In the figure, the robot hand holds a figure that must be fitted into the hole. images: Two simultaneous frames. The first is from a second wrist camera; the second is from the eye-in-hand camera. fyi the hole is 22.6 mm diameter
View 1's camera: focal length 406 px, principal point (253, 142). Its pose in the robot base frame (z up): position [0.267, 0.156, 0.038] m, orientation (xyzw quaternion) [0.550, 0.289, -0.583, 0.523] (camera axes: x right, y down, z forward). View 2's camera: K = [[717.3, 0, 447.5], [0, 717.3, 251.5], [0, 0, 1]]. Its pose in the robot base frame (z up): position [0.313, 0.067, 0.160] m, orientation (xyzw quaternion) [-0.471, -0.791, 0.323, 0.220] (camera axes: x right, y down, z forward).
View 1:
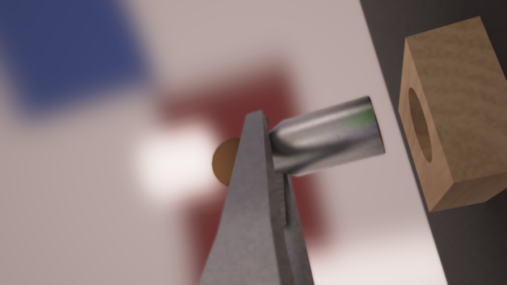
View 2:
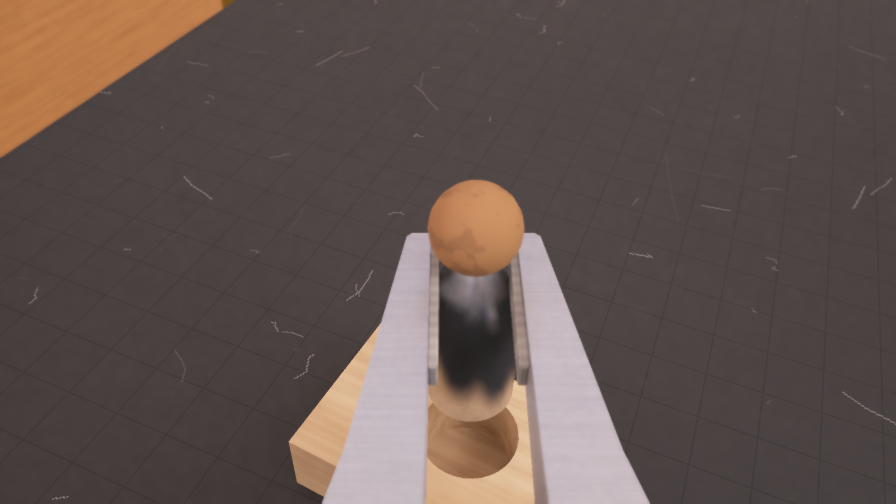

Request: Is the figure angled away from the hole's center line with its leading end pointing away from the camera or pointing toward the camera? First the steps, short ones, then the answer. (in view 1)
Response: Leading end at (377, 124)
50 mm back along its center line: (227, 165)
If it were straight, that would be at (225, 161)
The difference has a component of 1.4 px away from the camera
At about 0.9 px/mm, that's 1.4 / 0.9 = 1.6 mm
Its back end leans asin(1.6 / 50) = 2° that way, so its leading end points toward the camera
=> Toward
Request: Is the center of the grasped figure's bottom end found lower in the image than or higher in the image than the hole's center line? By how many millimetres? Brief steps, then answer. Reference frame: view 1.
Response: Leading end at (377, 124), hole at (419, 125)
Gap along the axis ≈ 11.1 mm
Pushed straight in, it lands at (414, 115)
Its miss has a component of 10.7 px up in the image
Scale that way ≈ 3.39 px/mm
Offset = 10.7 / 3.39 = 3.2 mm
=> Higher, 3.2 mm
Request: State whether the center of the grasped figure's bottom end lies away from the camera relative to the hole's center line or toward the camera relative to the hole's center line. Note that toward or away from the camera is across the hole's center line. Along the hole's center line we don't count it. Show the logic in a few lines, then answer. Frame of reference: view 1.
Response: View 1: leading end at (377, 124), hole at (419, 125)
View 2: leading end at (470, 386), hole at (468, 432)
Let g be the gap along the axis, d the offset away from view 1's camera, and s the offset downward in view 1
s ≈ -3.1 mm
In view 1 it looks 11.5 mm out along the axis: 0.99 g + 0.16 d = 11.5
In view 2 it looks -0.9 mm across the axis (right is positive): -0.79 d - 0.62 s = -0.9
Solving: g = 11.0 mm, d = 3.6 mm
=> Away
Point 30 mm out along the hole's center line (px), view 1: (318, 149)
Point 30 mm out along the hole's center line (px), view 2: (478, 349)
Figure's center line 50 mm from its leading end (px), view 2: (476, 214)
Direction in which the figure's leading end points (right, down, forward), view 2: [0.00, 0.72, 0.69]
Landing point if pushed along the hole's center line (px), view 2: (467, 414)
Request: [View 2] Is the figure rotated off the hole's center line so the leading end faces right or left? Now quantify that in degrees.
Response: Right, 3°
